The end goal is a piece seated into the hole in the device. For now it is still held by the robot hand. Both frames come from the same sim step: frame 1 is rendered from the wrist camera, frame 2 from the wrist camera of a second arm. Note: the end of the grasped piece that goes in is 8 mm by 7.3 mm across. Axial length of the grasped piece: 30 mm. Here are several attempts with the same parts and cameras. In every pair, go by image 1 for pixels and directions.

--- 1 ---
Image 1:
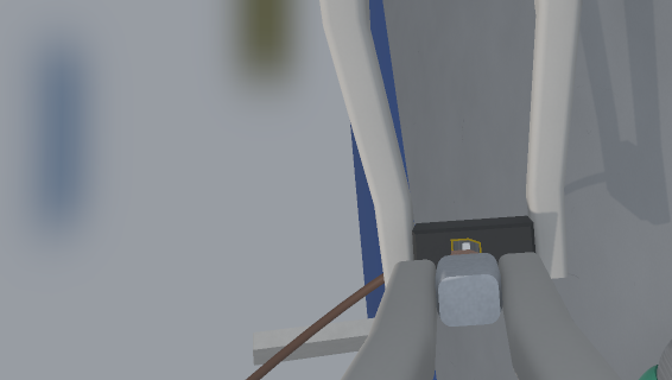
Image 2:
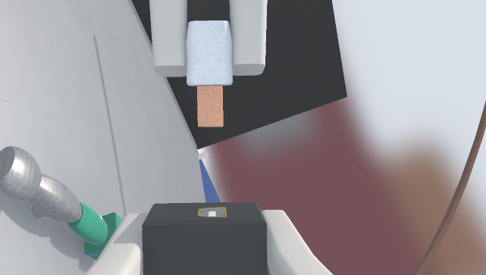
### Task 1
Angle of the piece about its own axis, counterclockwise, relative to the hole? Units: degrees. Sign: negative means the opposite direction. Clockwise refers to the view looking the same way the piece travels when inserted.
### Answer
0
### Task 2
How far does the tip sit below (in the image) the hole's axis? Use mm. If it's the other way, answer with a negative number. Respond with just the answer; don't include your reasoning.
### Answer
-2.4
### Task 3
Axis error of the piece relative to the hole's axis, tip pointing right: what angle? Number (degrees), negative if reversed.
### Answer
0
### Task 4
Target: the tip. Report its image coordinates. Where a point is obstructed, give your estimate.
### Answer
[467, 266]
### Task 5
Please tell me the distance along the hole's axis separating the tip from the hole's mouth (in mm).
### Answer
26.5 mm

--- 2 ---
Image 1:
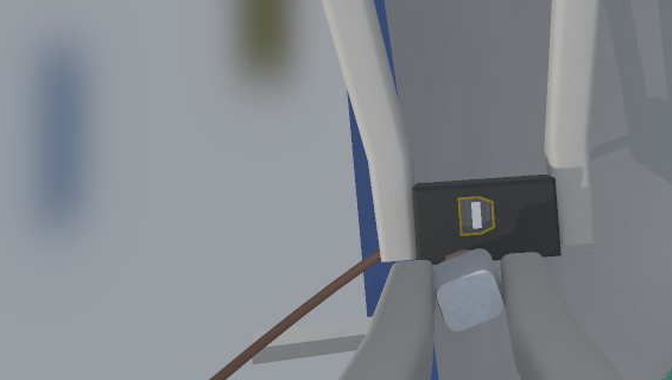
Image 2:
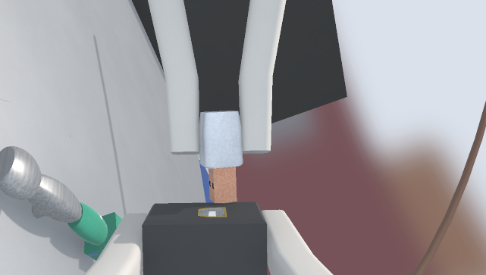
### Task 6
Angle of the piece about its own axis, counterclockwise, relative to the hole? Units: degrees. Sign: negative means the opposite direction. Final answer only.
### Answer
+17
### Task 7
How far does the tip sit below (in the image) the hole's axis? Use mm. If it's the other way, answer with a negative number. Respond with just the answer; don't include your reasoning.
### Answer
+12.1
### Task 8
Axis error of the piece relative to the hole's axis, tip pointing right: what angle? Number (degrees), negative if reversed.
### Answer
-1
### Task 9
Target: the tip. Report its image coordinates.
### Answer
[465, 266]
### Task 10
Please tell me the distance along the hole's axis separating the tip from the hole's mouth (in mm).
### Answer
0.2 mm
